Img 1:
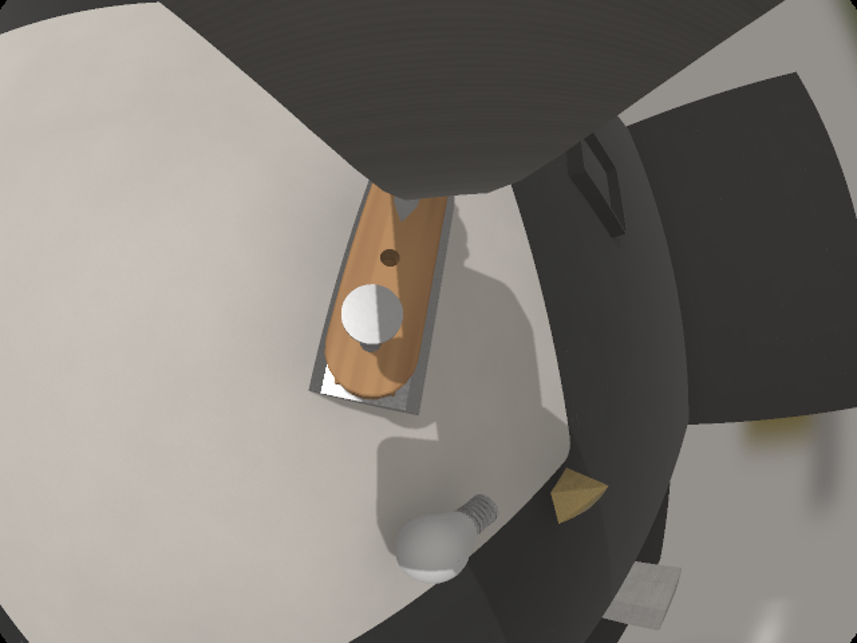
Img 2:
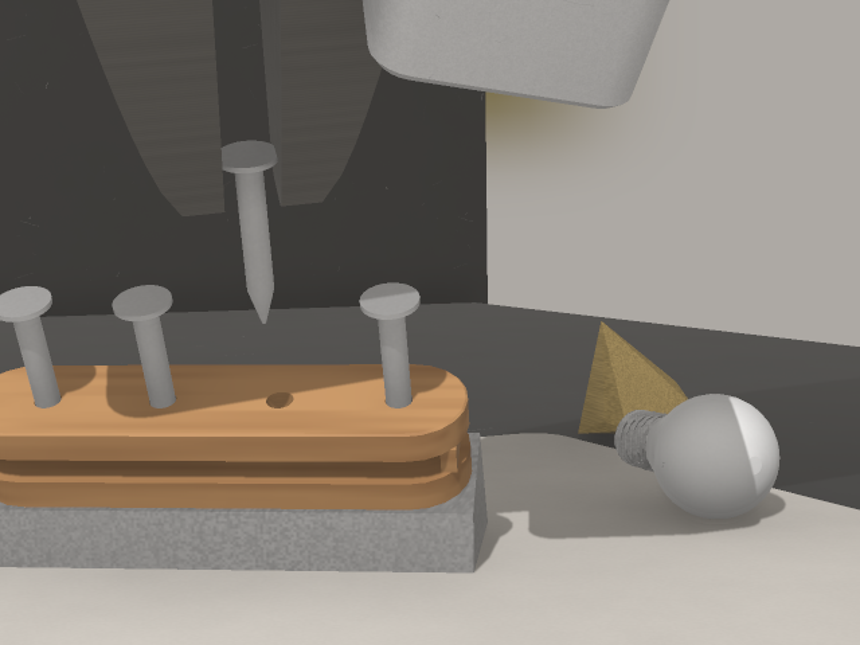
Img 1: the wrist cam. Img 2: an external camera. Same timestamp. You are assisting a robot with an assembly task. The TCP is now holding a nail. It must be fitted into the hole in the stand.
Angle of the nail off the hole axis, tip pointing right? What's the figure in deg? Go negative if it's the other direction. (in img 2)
-2.4
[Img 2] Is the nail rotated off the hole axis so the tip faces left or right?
Left
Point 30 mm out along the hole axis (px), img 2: x=259, y=262
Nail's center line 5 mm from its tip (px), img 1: x=404, y=207
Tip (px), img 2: x=264, y=322
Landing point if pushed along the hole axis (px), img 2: x=275, y=396
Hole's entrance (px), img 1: x=390, y=257
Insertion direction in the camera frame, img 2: [0.06, 0.84, 0.55]
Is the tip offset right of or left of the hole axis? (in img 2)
Left
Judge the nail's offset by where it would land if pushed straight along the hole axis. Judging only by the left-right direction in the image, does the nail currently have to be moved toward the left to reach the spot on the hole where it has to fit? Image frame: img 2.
No
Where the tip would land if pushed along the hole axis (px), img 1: x=394, y=255
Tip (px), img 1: x=401, y=219
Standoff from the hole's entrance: 16.7 mm
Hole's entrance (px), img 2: x=279, y=400
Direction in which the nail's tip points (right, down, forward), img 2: [0.02, 0.84, 0.54]
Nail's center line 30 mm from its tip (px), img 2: x=249, y=174
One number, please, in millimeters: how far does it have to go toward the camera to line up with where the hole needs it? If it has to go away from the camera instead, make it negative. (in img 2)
+1.3 mm
